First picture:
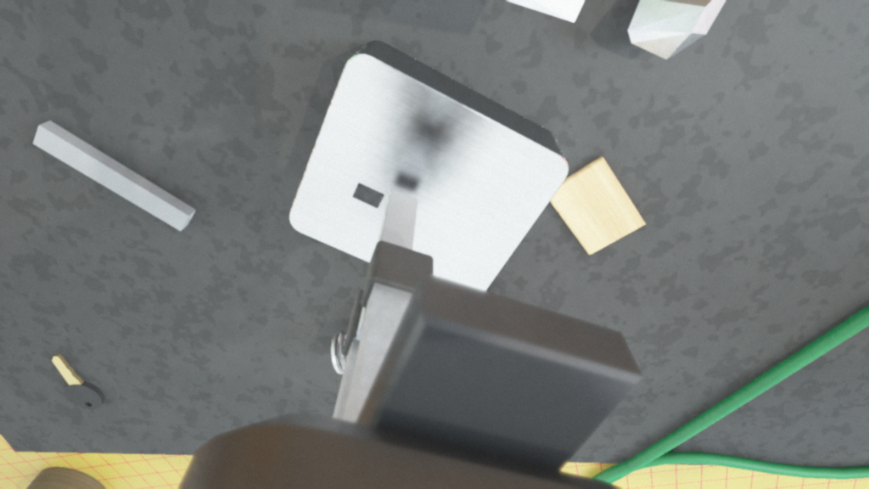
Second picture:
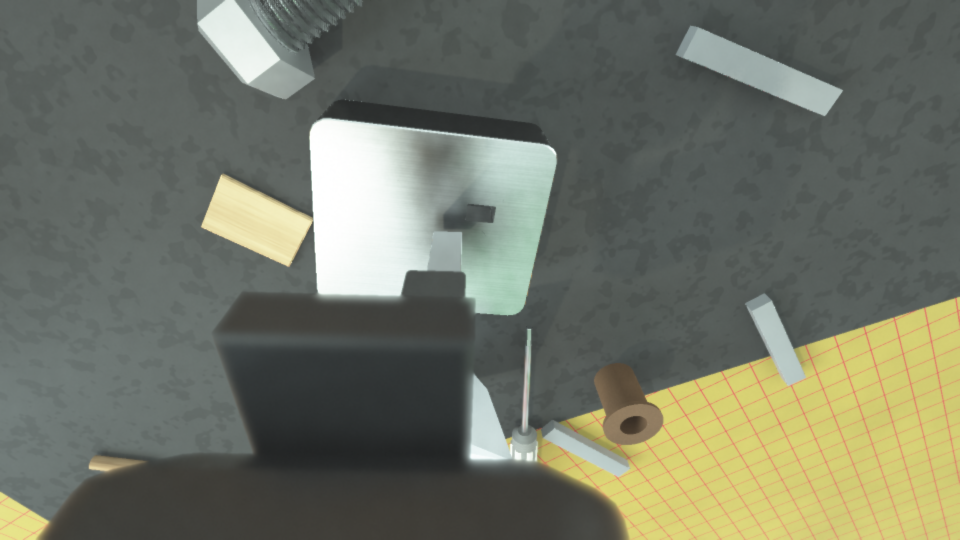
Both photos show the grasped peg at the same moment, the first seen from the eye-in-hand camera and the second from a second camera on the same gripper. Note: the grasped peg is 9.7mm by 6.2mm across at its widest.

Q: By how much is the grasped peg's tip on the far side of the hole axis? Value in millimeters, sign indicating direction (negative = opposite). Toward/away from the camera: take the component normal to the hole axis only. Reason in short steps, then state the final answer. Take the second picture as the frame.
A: The second picture: tip at (447, 239), hole at (480, 213)
The first picture: tip at (402, 201), hole at (368, 195)
Let g be the gap along the axis, d the offset away from the second picture's camera, and s the offset to the right in the second picture
s ≈ -11.9 mm
In the second picture it looks 7.3 mm out along the axis: 0.43 g + 0.9 d + 0.08 s = 7.3
In the first picture it looks -2.5 mm out along the axis: 0.47 g - 0.87 d + 0.11 s = -2.5
Solving: g = 7.7 mm, d = 5.5 mm
Answer: +5.5
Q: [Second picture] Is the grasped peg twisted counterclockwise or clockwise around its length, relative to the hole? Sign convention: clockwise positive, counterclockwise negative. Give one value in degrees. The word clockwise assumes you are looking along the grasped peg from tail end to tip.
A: -6
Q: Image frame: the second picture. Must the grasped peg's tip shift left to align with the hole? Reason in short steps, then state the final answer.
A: Tip at (447, 239), hole at (480, 213)
Gap along the axis ≈ 7.7 mm
Pushed straight in, it lands at (447, 229)
Its miss has a component of 33.8 px left
Scale that way ≈ 2.84 px/mm
Offset = 33.8 / 2.84 = 11.9 mm
Answer: no
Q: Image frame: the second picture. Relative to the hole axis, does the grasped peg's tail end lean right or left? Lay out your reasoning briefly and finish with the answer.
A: Tip at (447, 239)
20 mm back along its center line: (444, 268)
If it were straight, that would be at (447, 270)
The difference has a component of 3.0 px left
At about 3.28 px/mm, that's 3.0 / 3.28 = 0.9 mm
Its tail end leans asin(0.9 / 20) = 3° that way, so its tip points right
Answer: left
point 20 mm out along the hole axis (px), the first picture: (357, 223)
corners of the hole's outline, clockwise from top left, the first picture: (358, 182), (385, 194), (377, 208), (351, 196)
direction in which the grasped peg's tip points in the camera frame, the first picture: [0.03, -0.57, 0.82]
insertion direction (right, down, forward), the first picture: [0.06, -0.53, 0.85]
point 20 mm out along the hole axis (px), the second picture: (484, 240)
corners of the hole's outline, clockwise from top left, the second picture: (467, 203), (496, 206), (493, 223), (465, 220)
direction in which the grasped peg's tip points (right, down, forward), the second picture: [-0.01, -0.49, 0.87]
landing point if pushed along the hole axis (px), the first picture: (404, 191)
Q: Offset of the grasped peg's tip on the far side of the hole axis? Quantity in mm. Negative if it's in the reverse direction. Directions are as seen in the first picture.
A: -6.1
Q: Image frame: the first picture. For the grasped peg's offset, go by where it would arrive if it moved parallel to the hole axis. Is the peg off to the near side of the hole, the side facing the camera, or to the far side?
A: near
